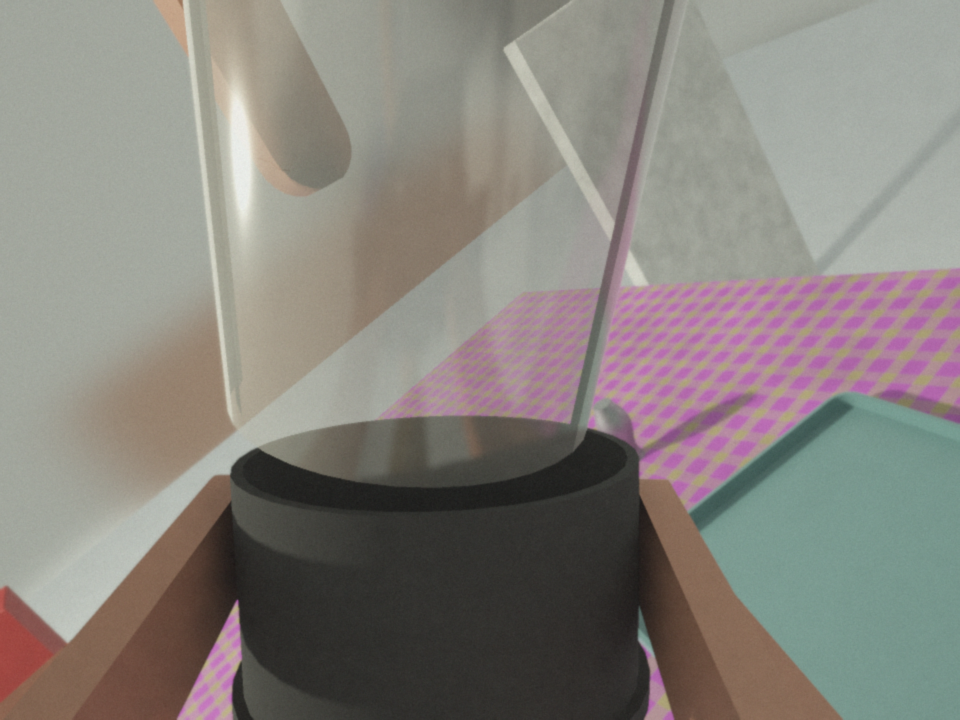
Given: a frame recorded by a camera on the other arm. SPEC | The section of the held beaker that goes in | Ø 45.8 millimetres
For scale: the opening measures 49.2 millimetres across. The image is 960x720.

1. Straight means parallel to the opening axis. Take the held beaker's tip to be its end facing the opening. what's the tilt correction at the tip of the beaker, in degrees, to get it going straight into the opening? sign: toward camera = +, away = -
+13°

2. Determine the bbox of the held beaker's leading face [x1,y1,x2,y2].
[228, 343, 586, 486]

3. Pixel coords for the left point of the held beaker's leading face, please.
(232, 391)

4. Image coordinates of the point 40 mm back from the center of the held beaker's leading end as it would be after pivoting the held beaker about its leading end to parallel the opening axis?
(401, 81)

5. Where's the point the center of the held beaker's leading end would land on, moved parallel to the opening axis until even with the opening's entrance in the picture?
(413, 454)

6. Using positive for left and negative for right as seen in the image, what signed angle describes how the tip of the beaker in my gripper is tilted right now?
5°

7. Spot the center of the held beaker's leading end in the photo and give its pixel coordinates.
(411, 400)

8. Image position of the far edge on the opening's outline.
(433, 417)

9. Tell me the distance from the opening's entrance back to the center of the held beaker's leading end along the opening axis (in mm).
7.1 mm

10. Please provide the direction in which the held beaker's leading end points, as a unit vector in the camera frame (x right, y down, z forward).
[-0.09, 0.93, 0.34]

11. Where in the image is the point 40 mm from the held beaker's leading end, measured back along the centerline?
(432, 74)

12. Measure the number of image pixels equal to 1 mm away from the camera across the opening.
1.8

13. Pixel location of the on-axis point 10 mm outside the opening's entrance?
(435, 378)

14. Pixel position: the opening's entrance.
(437, 453)
